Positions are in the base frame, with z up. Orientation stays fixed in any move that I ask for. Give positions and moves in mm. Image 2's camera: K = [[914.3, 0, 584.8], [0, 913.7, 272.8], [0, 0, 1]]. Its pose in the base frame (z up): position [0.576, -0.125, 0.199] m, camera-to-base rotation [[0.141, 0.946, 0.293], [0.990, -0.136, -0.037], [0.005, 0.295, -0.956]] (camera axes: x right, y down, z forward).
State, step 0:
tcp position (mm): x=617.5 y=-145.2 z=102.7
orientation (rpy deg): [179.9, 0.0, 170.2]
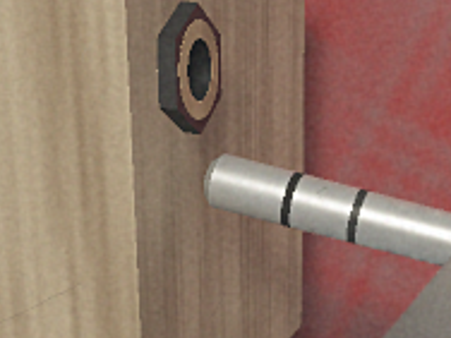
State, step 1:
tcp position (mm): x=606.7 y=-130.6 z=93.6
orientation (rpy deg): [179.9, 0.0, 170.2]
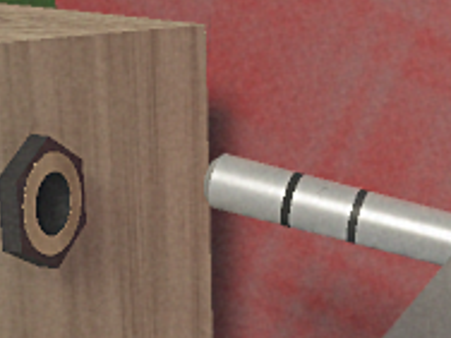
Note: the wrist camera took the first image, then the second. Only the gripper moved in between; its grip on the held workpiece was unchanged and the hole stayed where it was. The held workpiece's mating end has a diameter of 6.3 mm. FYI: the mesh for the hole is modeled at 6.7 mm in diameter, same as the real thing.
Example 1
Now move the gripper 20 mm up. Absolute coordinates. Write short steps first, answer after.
Now at x=606.7 y=-130.6 z=93.6
Move by x=0.0 y=0.0 z=20.0
x: 606.7 + 0.0 = 606.7
y: -130.6 + 0.0 = -130.6
z: 93.6 + 20.0 = 113.6
Answer: x=606.7 y=-130.6 z=113.6
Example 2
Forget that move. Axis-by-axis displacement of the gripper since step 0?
x=-10.8 y=14.6 z=-9.1
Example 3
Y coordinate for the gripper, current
-130.6 mm
